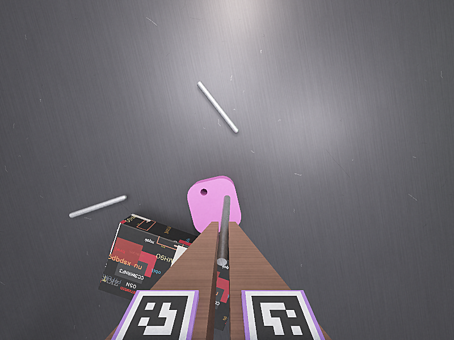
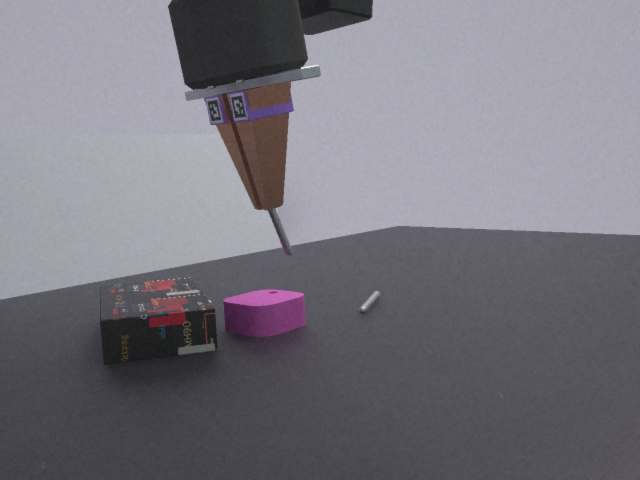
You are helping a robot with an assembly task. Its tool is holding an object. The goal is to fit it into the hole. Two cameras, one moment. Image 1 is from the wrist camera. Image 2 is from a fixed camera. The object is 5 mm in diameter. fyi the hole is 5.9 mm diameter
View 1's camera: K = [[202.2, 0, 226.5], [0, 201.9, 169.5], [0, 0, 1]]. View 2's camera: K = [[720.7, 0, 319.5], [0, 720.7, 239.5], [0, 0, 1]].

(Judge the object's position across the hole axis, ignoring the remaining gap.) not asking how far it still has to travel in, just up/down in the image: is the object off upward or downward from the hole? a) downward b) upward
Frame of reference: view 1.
b

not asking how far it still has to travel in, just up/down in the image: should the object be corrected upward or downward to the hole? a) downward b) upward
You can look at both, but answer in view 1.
a

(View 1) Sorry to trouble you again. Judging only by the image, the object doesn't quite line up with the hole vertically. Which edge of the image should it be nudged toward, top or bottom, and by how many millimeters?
Bottom, 1.9 mm

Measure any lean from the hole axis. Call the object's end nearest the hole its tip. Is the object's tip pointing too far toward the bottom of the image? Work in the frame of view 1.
No

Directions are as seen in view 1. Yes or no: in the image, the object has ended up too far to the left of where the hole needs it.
No

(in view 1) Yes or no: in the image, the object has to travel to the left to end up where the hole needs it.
Yes

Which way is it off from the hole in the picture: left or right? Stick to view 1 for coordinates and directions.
Right

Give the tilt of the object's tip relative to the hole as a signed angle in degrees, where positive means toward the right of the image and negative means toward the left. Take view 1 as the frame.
+2.7°

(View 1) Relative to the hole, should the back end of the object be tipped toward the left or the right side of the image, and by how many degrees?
Toward the right side, 2.7 degrees
